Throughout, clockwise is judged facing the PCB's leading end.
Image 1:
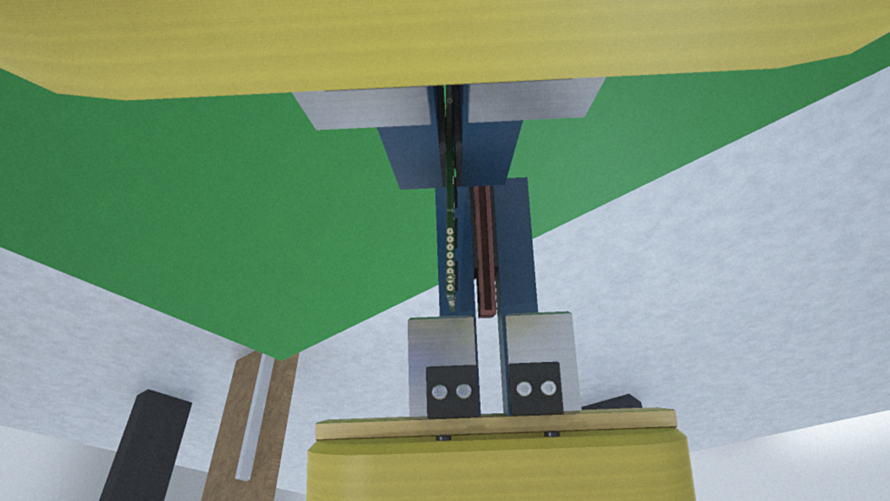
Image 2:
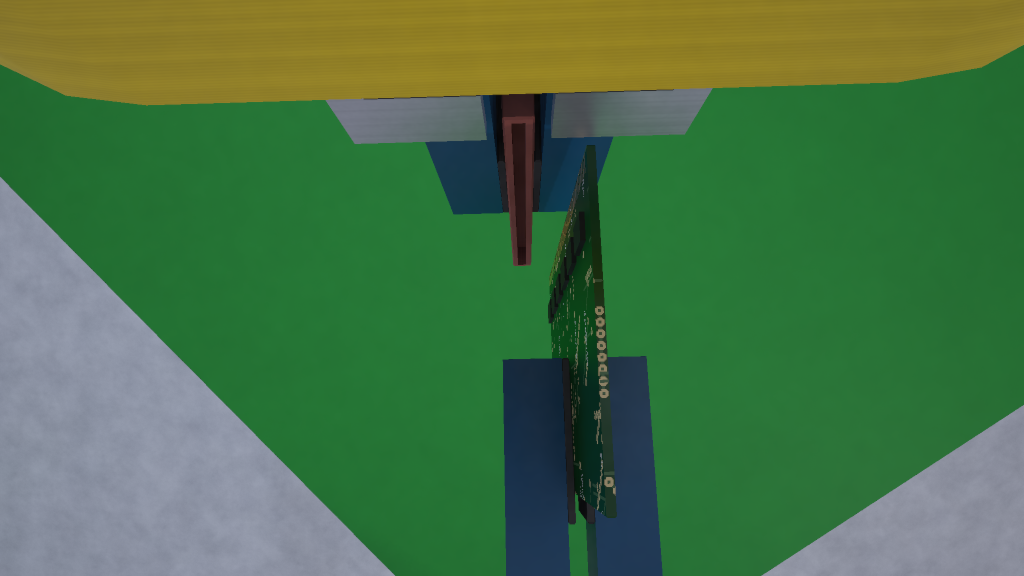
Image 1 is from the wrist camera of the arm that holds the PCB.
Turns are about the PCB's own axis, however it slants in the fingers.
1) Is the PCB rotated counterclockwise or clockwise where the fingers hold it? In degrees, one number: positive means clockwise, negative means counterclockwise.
-2
